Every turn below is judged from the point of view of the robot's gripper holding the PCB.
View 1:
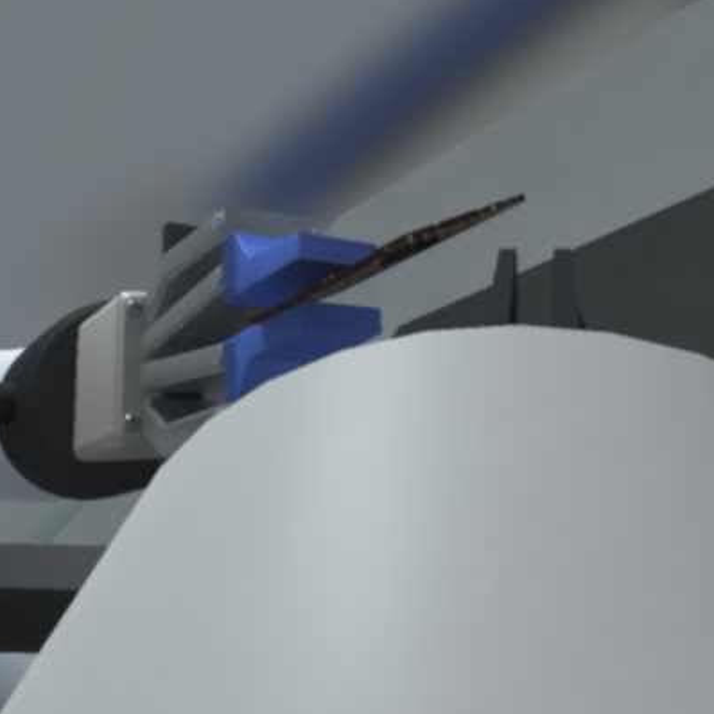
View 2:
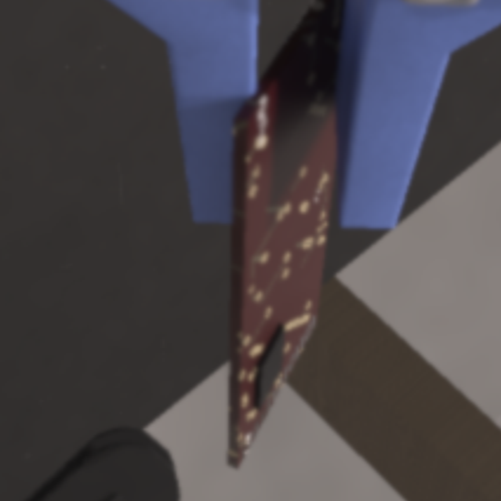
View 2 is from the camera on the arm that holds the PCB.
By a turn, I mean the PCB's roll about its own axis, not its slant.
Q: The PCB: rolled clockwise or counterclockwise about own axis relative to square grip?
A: Clockwise
